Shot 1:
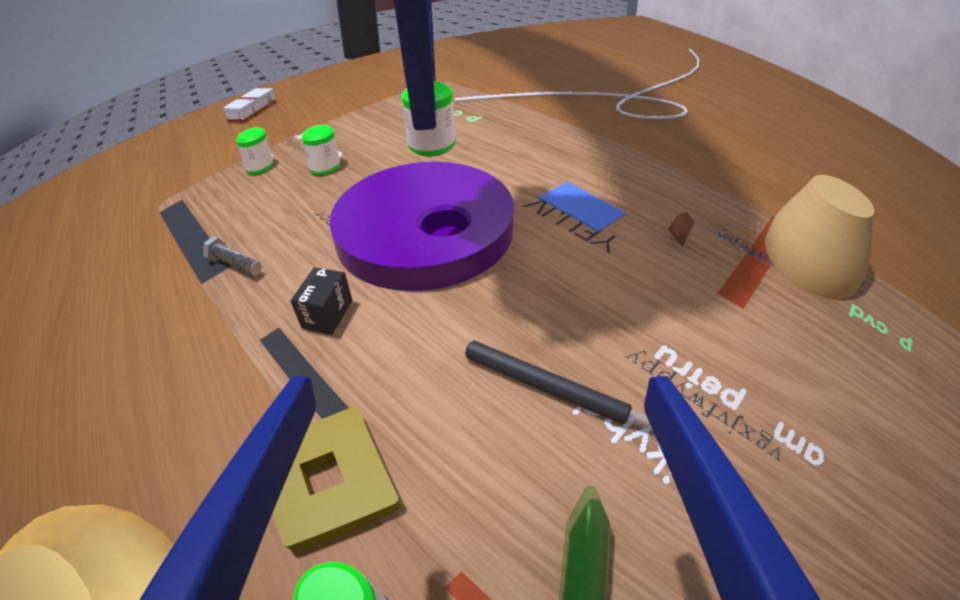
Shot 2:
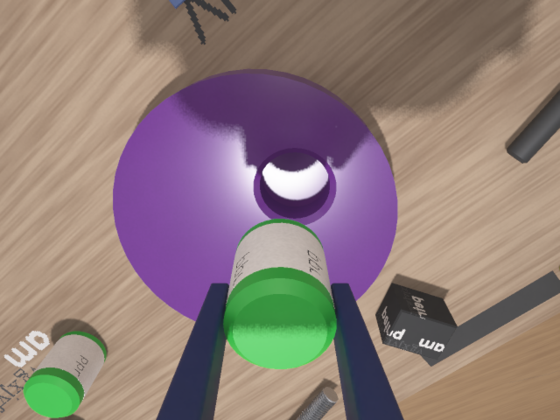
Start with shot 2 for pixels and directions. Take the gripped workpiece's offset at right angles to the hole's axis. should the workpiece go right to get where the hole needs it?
yes
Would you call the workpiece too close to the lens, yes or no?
No
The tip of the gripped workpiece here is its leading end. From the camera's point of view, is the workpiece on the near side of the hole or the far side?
The far side.
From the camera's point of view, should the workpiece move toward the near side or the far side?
Toward the near side.
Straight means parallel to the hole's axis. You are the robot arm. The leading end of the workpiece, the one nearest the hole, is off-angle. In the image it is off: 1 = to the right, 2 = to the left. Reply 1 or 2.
2
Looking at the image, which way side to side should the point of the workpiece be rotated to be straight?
Right
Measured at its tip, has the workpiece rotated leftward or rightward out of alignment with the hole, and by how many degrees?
Leftward, 2.5°
